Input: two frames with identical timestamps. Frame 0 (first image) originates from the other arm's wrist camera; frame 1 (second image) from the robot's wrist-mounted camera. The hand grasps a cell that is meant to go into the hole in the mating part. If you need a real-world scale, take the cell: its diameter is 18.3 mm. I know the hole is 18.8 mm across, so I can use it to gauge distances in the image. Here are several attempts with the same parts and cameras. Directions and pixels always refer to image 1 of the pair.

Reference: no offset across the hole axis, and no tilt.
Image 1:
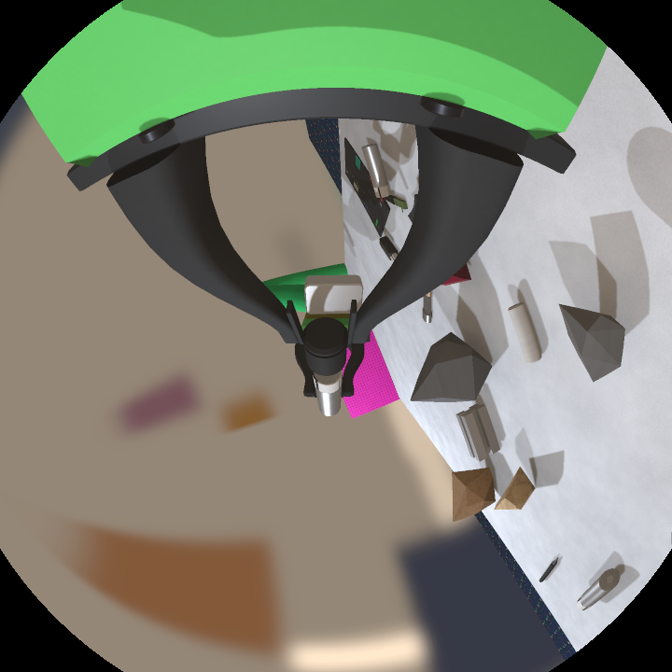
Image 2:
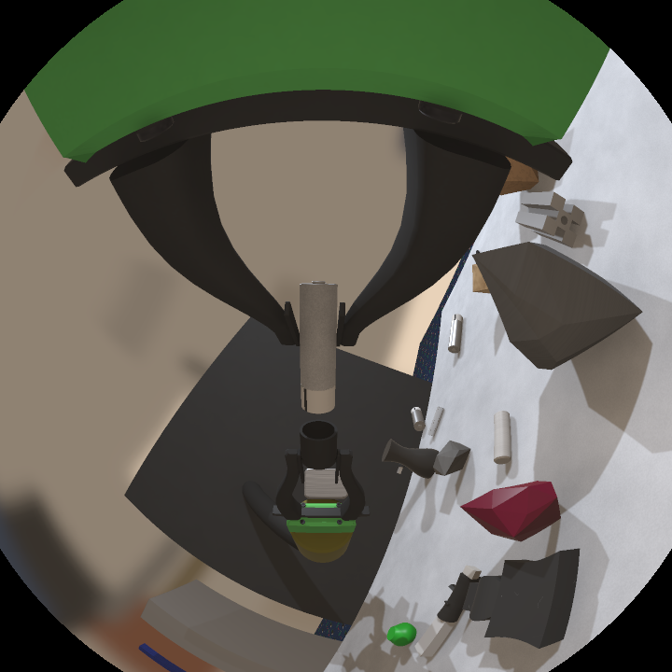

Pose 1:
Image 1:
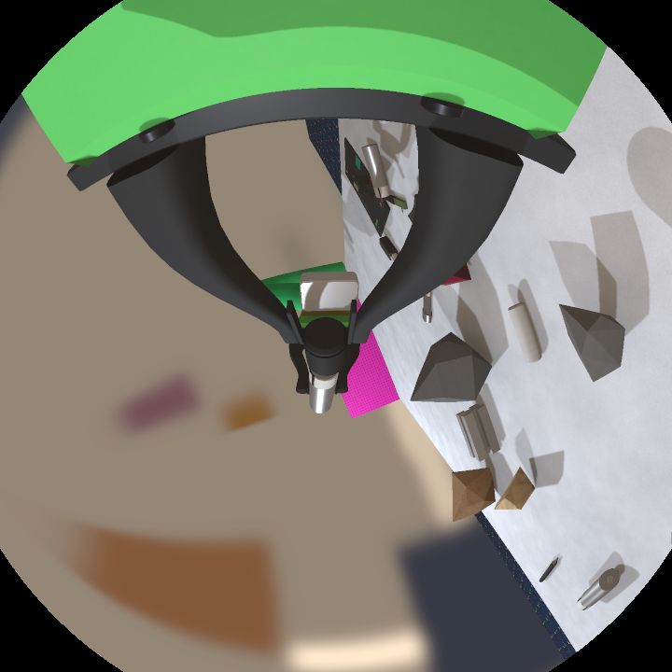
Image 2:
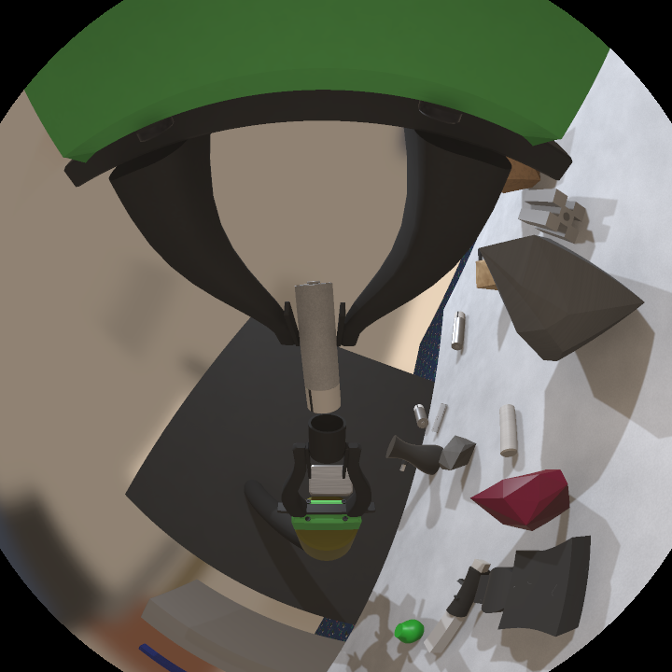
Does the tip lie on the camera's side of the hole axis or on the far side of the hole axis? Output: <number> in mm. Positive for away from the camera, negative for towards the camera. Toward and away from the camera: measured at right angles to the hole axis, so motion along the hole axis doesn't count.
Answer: 1.0
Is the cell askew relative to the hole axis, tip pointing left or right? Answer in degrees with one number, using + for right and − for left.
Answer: 5
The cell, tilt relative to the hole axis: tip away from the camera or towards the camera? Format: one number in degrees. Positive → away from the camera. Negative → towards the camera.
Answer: -1
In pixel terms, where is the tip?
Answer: (324, 366)
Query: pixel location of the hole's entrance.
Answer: (326, 358)
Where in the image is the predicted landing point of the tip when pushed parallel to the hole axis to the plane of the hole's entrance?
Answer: (323, 356)
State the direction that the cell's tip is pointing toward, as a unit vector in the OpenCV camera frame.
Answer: [0.09, -0.57, -0.82]

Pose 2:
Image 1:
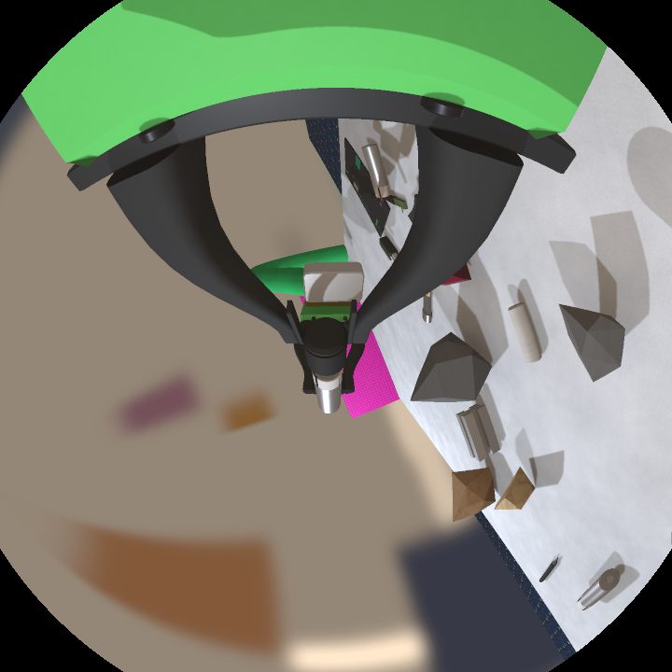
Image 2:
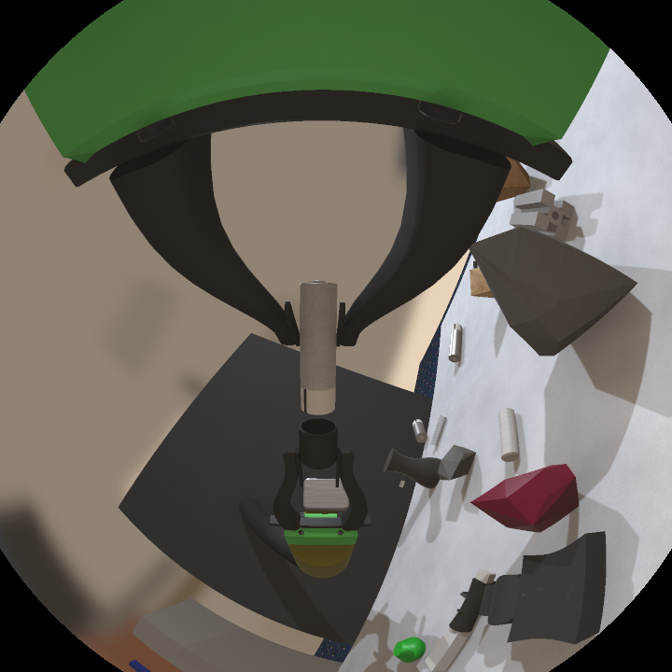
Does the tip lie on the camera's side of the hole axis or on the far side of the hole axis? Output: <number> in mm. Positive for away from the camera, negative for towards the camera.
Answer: 0.0
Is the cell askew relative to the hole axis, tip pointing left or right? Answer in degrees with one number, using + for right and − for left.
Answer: 0
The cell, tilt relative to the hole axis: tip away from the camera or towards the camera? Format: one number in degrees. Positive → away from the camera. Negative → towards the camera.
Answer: -1
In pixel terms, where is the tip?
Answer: (327, 367)
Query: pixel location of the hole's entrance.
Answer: (326, 358)
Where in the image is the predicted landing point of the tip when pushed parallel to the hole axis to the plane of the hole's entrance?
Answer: (326, 358)
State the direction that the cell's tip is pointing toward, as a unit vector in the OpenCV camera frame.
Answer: [0.00, -0.57, -0.82]
